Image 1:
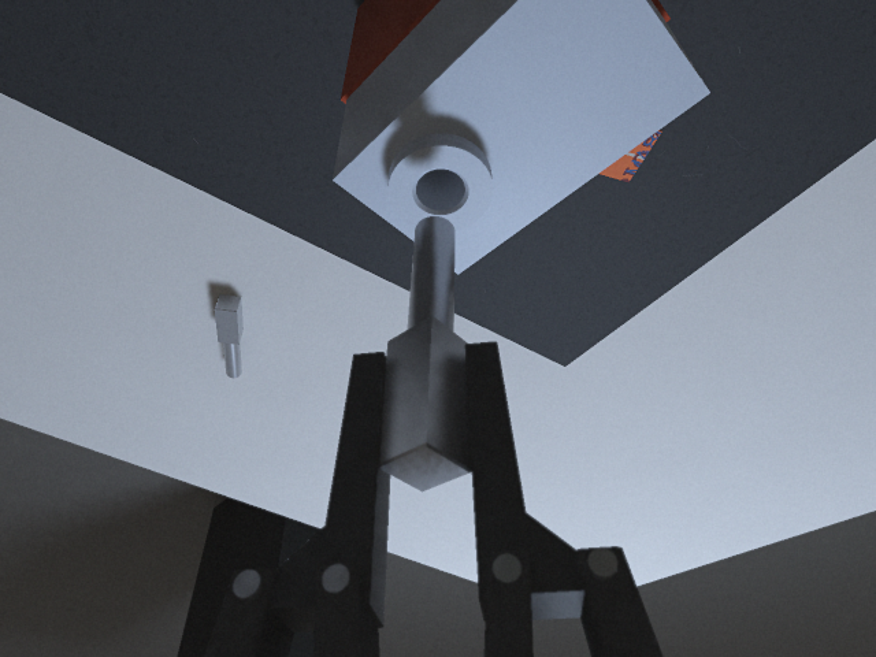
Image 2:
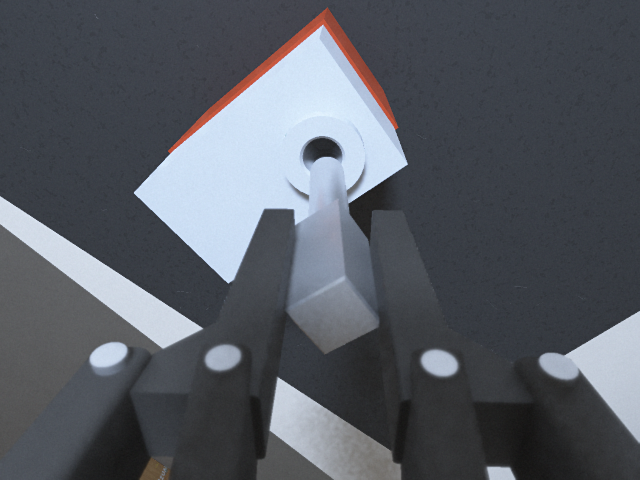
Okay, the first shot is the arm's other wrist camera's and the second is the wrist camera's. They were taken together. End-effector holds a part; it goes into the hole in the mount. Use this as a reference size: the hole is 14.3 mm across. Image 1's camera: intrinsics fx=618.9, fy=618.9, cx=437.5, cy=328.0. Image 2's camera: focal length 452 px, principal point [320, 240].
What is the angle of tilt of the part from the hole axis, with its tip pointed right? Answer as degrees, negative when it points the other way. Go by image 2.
-2
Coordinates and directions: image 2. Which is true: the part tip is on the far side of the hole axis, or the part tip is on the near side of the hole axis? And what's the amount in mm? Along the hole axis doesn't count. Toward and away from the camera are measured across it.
Near side, 1.2 mm
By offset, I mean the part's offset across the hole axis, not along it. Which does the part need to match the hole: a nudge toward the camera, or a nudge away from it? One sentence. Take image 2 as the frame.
It needs a nudge away from the camera.
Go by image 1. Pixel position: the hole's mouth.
[440, 192]
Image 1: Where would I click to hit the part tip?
[435, 230]
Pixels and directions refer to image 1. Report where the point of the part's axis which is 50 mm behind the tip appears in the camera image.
[428, 376]
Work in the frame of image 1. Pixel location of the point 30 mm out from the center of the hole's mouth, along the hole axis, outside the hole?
[442, 262]
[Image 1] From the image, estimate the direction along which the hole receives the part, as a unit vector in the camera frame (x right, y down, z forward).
[-0.01, -0.74, 0.67]
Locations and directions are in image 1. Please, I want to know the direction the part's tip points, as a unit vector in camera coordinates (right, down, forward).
[0.03, -0.75, 0.67]
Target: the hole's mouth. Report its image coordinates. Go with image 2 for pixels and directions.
[322, 158]
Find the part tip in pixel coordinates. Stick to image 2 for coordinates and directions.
[326, 172]
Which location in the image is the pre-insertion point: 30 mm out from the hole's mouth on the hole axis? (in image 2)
[319, 193]
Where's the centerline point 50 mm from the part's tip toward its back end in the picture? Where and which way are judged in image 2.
[331, 253]
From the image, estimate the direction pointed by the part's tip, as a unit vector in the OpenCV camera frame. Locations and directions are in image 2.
[-0.01, -0.50, 0.86]
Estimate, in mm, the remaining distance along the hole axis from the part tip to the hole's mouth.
15.5 mm
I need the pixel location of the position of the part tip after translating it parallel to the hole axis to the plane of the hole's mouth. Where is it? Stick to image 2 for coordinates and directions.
[327, 155]
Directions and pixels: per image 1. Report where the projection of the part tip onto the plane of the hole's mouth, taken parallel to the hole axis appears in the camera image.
[434, 196]
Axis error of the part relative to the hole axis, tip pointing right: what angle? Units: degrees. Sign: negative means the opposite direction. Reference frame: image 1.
+2
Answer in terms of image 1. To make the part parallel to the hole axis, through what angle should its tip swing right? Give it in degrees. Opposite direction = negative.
-2
